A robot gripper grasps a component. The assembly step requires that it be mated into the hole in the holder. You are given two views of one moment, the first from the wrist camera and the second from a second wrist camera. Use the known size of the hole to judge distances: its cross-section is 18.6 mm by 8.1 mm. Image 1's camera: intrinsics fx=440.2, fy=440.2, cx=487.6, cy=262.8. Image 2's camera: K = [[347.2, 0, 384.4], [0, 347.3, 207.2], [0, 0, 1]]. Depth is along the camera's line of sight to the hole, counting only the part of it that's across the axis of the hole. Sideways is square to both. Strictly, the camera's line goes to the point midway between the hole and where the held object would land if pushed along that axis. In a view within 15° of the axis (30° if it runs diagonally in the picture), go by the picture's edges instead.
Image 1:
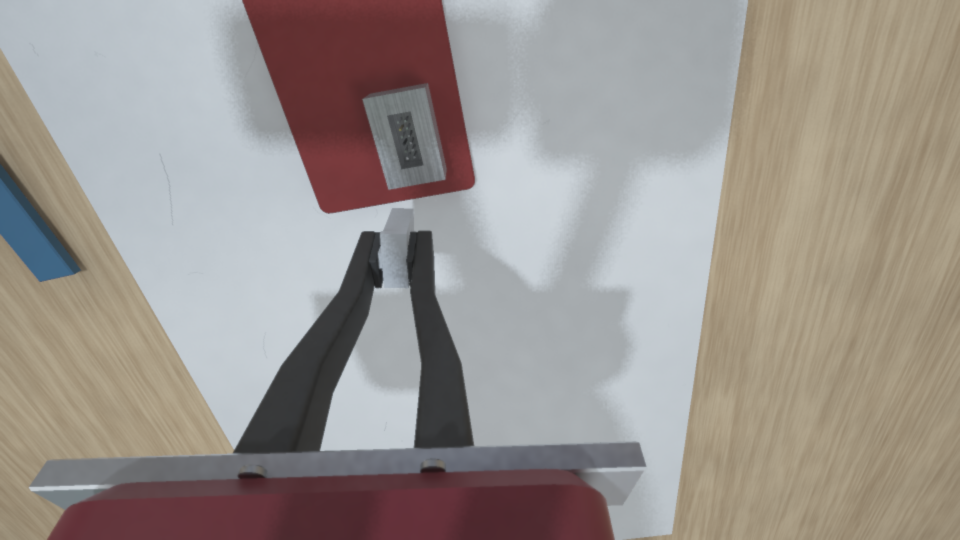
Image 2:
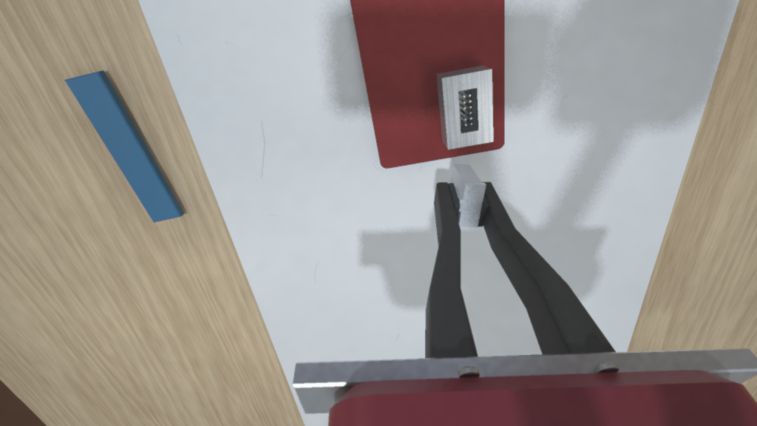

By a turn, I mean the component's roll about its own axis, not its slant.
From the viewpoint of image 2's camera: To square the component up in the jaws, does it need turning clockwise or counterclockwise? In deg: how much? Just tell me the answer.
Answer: 2.3° counterclockwise

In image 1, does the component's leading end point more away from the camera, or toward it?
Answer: away

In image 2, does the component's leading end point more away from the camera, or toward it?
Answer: away
